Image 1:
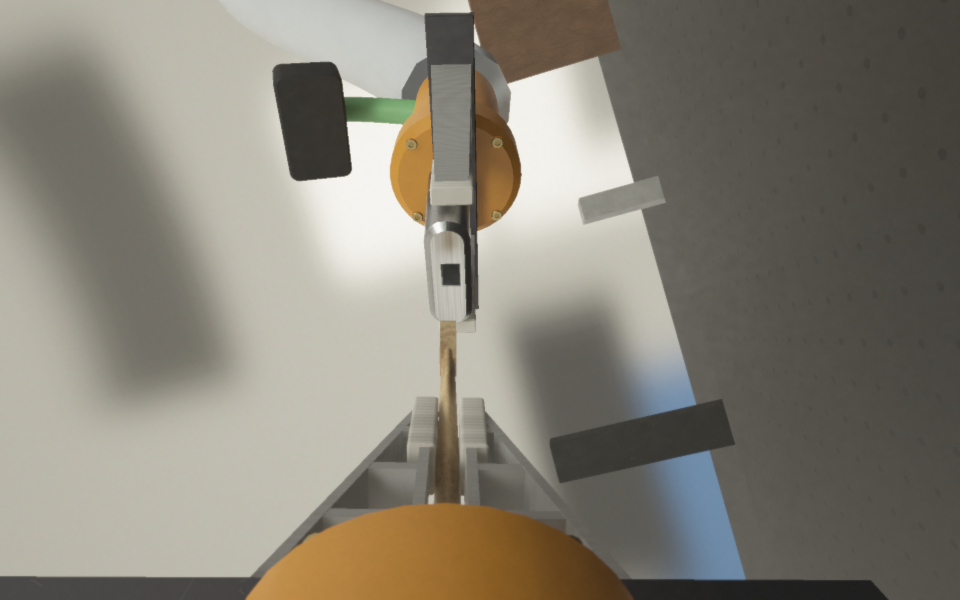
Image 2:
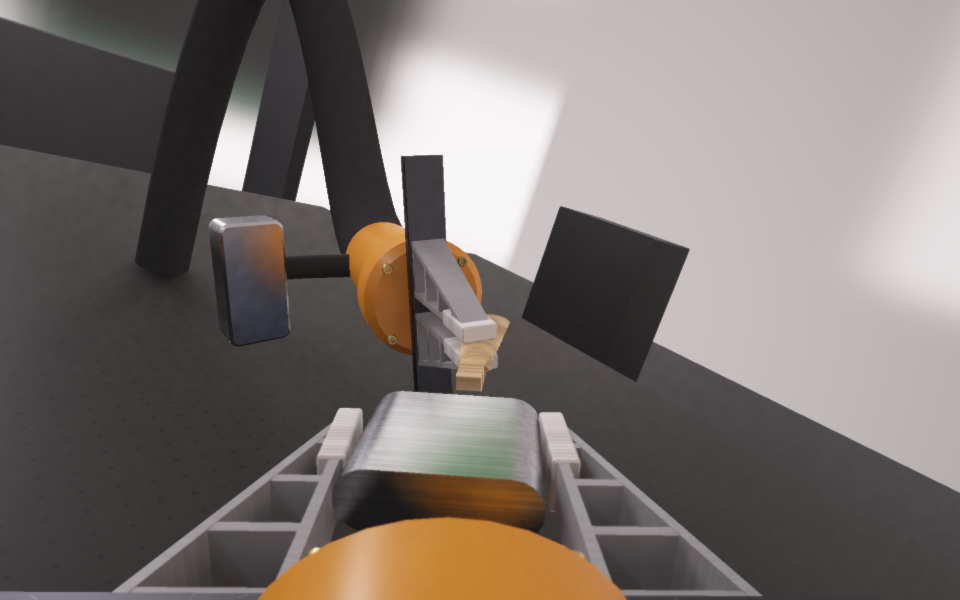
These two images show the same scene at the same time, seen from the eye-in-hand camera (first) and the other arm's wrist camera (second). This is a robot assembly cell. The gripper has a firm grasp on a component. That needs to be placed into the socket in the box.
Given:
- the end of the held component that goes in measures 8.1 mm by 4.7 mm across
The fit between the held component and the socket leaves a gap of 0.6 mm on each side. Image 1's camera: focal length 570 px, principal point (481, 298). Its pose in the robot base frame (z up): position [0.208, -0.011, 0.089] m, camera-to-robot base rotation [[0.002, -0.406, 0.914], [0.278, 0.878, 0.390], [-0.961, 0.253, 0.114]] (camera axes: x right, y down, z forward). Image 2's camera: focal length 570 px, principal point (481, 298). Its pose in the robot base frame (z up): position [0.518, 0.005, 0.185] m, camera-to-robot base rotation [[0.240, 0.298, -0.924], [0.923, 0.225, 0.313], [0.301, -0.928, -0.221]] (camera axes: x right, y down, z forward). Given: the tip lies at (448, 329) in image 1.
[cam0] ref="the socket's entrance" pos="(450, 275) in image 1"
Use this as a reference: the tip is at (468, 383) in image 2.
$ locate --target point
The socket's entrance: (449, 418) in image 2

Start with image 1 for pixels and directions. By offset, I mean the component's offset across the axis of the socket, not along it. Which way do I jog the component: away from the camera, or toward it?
toward
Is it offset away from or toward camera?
Away
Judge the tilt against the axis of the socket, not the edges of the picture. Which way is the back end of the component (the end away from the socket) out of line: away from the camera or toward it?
Away from the camera
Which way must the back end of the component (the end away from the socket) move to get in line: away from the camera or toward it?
Toward it
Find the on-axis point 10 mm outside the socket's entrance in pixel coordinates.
(450, 295)
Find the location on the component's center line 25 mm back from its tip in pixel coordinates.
(448, 395)
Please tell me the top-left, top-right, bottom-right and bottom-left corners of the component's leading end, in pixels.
(440, 320), (455, 320), (455, 337), (441, 337)
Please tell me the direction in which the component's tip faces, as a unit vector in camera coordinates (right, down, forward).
[-0.04, -0.69, 0.72]
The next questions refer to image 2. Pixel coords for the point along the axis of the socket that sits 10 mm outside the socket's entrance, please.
(453, 402)
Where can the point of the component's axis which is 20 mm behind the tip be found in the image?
(475, 360)
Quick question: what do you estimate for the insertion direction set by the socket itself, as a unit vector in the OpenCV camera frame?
[-0.06, 0.26, -0.96]
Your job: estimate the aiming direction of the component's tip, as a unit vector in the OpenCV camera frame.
[-0.10, 0.26, -0.96]
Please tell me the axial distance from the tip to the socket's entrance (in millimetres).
21.9
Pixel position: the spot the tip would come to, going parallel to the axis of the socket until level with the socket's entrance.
(461, 416)
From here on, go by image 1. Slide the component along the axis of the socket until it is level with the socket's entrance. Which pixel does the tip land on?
(449, 283)
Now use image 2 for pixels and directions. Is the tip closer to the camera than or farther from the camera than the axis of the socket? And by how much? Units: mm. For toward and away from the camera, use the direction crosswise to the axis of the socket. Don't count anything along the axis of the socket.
1.3 mm closer
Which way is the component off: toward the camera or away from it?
Toward the camera, 1.3 mm.
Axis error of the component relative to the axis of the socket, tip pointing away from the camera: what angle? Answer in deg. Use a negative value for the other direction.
0.0
